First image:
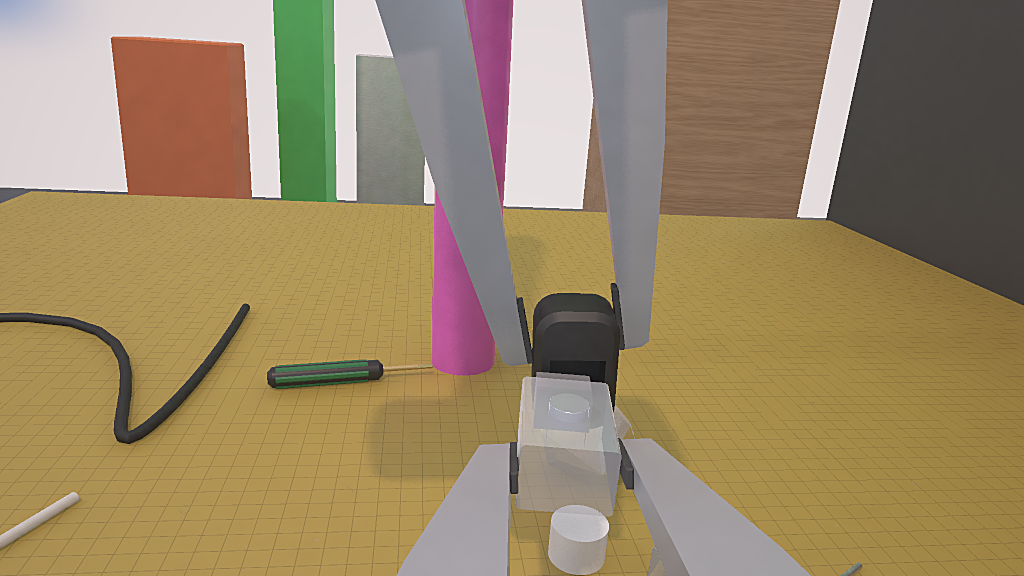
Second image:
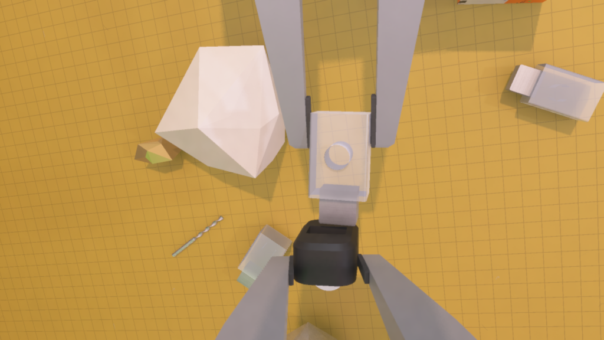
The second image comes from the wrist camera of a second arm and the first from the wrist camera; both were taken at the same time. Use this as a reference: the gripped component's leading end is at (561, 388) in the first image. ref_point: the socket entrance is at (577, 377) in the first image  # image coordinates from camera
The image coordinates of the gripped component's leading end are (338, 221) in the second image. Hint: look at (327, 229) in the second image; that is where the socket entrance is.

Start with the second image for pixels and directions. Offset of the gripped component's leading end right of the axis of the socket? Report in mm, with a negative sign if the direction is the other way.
+5
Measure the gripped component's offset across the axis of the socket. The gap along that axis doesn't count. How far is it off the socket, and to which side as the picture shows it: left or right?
5 mm to the right
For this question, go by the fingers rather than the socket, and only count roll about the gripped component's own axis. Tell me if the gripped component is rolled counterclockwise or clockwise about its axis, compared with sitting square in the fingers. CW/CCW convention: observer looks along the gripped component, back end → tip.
Clockwise
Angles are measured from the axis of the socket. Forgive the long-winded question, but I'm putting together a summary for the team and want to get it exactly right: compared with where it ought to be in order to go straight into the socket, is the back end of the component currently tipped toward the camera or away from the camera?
Toward
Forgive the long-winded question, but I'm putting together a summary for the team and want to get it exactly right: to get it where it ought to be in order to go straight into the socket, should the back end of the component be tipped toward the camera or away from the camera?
Away
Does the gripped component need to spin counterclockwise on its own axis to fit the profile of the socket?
Yes
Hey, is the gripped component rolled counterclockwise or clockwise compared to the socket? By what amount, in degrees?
Clockwise, 3°
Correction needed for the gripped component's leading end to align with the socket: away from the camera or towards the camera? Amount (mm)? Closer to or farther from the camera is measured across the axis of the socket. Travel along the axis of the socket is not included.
Towards, 1 mm
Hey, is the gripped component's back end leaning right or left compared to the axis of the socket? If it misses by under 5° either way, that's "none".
none
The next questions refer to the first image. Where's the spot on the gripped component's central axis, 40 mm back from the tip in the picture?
(566, 467)
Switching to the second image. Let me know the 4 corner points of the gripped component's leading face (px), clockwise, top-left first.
(323, 216), (357, 219), (354, 226), (319, 223)
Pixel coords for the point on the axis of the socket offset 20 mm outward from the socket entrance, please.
(326, 183)
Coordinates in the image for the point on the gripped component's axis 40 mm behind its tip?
(341, 126)
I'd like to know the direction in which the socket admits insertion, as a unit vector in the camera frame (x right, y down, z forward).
[0.02, 0.99, 0.14]
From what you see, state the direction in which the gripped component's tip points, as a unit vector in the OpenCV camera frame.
[-0.01, 0.98, 0.19]
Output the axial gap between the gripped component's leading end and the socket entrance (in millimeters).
3 mm
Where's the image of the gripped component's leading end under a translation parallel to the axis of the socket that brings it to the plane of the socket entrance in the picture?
(338, 229)
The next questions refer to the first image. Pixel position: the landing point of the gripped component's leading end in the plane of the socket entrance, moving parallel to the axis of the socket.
(560, 382)
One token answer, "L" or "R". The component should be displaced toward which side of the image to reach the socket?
R
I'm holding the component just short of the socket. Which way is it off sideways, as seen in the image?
Left.
